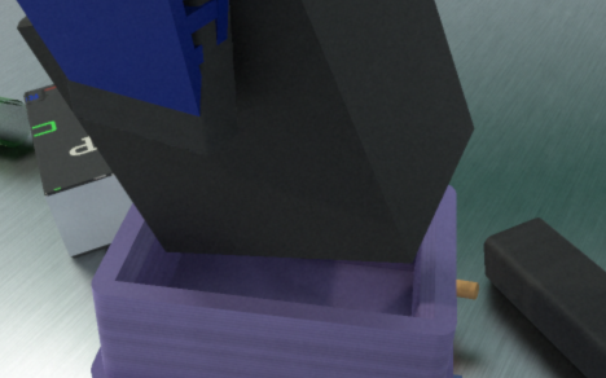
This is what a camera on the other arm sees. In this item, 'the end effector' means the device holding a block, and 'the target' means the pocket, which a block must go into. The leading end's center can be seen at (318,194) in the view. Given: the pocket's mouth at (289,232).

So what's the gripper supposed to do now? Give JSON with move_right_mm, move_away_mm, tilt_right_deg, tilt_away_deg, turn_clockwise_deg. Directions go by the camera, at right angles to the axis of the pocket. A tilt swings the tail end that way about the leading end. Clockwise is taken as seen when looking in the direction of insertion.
{"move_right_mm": -4.0, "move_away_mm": 3.7, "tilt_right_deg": 24, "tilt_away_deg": 3, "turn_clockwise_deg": -18}
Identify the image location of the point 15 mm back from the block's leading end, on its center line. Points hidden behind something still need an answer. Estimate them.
(278,111)
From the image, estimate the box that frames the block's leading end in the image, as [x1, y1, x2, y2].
[171, 133, 471, 263]
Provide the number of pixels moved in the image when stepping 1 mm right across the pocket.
6.4
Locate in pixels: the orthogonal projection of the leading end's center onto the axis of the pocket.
(291,178)
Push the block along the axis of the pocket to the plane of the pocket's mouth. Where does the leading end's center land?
(314,248)
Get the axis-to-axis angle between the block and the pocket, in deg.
24
